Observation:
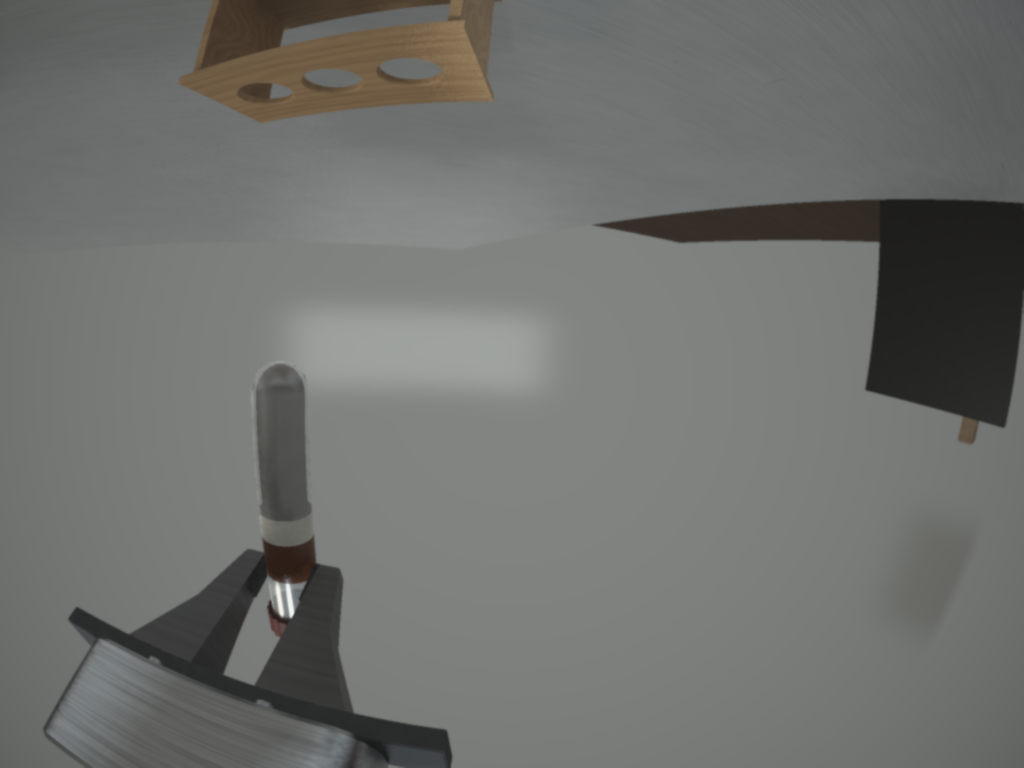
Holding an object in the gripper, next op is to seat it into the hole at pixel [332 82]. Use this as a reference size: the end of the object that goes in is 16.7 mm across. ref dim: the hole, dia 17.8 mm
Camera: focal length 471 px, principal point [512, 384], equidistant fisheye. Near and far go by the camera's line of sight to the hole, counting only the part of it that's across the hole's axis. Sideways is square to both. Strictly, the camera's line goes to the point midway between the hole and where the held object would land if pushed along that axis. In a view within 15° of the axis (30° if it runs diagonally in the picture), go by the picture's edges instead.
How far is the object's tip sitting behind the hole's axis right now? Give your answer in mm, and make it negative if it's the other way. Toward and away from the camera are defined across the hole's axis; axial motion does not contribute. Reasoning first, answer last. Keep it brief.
Tip at [280, 361], hole at [332, 82]
Gap along the axis ≈ 81.6 mm
Pushed straight in, it lands at [303, 75]
Its miss has a component of 4.3 px toward the viewer
Scale that way ≈ 1.38 px/mm
Offset = 4.3 / 1.38 = 3.1 mm
Answer: -3.1
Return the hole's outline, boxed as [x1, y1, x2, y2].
[302, 69, 362, 93]
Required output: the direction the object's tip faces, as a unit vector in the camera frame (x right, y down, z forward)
[0.10, -0.98, -0.19]
